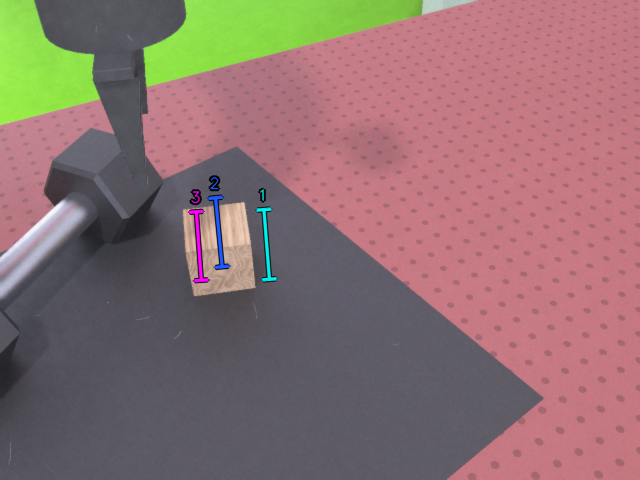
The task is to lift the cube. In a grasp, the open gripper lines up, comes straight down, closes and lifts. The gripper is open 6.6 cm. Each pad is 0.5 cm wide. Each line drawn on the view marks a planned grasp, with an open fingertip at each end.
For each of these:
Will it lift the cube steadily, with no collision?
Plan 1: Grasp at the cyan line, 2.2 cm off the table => No.
